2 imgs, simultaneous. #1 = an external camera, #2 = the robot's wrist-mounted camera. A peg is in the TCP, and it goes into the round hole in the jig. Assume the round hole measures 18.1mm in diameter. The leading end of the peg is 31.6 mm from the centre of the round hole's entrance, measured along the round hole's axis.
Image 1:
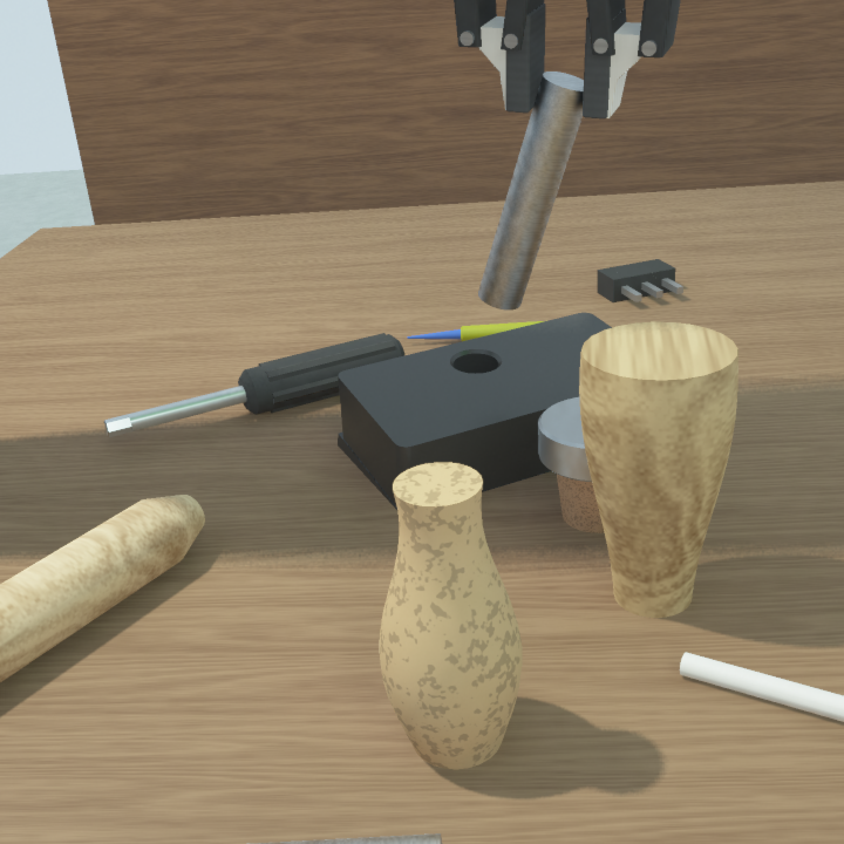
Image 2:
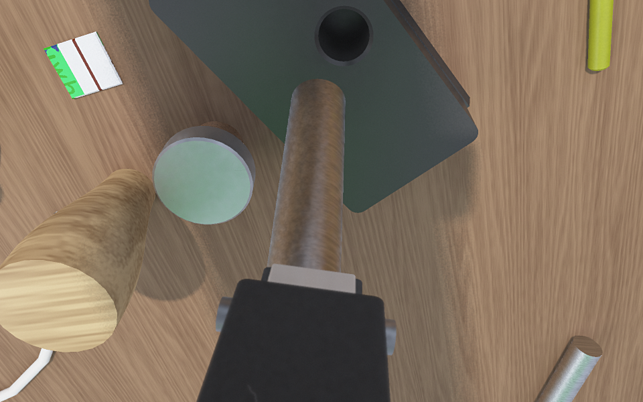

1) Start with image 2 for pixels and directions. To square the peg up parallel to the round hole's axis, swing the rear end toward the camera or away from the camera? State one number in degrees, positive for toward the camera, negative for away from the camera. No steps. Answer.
15.4
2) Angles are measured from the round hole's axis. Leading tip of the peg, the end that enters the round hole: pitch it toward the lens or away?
Away
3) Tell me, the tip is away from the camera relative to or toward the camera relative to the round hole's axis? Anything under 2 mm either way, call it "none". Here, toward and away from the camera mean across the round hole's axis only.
away
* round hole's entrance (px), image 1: [475, 361]
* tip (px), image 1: [499, 298]
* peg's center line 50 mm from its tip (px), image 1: [538, 174]
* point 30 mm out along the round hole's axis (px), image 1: [475, 291]
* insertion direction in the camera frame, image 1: [0.03, 0.85, 0.52]
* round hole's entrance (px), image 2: [343, 37]
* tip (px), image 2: [318, 101]
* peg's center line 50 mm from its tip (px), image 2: [307, 233]
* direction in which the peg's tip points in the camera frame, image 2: [0.05, -0.77, 0.64]
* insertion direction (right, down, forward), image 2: [0.05, -0.57, 0.82]
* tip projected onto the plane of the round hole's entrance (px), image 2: [323, 67]
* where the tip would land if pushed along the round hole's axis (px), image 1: [498, 372]
